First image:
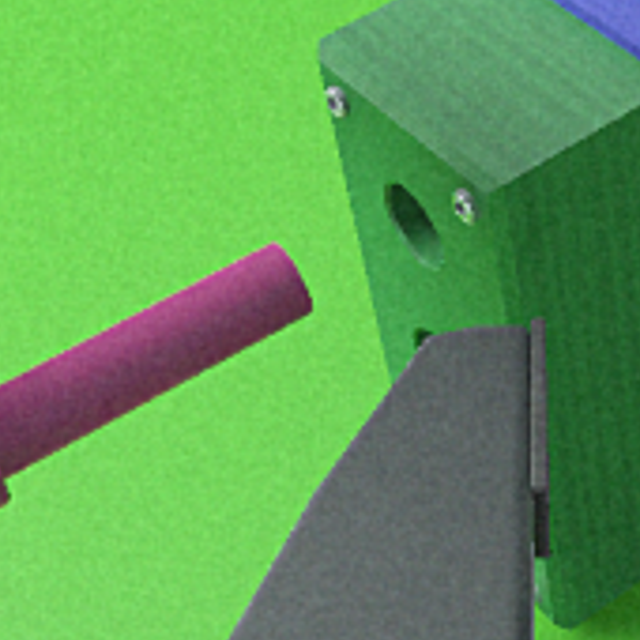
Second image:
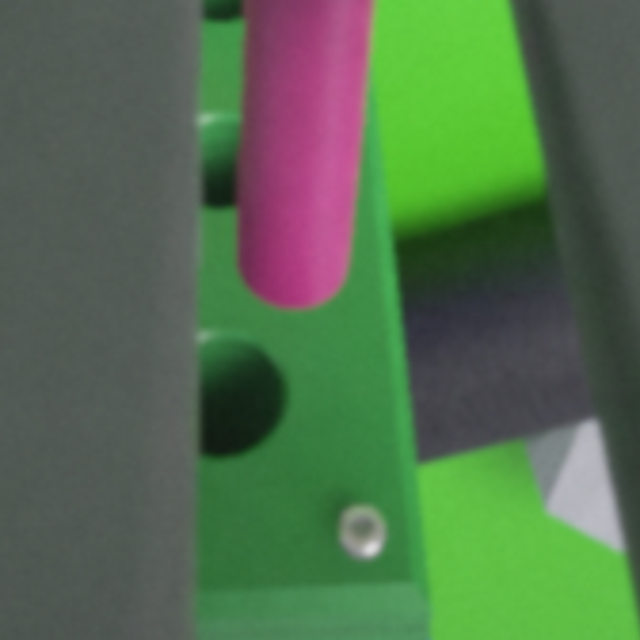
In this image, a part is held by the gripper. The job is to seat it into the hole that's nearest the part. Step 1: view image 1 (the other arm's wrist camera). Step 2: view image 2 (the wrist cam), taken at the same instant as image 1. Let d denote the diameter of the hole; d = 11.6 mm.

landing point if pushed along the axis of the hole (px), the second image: [293, 348]
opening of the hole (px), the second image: [222, 392]
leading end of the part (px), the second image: [291, 256]
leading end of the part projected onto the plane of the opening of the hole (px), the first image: [386, 223]

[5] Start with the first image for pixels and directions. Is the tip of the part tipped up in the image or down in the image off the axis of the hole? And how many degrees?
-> down, 2°

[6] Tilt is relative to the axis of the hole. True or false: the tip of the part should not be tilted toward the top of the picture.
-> False
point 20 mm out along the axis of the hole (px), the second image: [213, 263]
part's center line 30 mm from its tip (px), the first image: [73, 394]

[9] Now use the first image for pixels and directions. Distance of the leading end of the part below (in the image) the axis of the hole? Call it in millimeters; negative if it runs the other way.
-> -2

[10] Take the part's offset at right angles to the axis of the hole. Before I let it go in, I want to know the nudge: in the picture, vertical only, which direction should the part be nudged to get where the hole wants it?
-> Down
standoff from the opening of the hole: 15 mm
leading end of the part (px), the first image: [291, 278]
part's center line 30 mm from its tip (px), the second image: [308, 25]
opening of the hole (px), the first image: [413, 226]
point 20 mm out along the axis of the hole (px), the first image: [277, 305]

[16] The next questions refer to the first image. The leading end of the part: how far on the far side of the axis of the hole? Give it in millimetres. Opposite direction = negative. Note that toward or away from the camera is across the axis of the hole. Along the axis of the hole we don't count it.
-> 8
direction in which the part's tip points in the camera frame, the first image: [0.80, -0.47, 0.37]

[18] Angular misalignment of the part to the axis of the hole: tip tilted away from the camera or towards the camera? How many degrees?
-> towards, 2°

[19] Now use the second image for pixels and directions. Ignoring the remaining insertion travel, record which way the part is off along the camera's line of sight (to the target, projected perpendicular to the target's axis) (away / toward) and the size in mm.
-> Away, 4 mm

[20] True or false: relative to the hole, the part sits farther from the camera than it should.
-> True
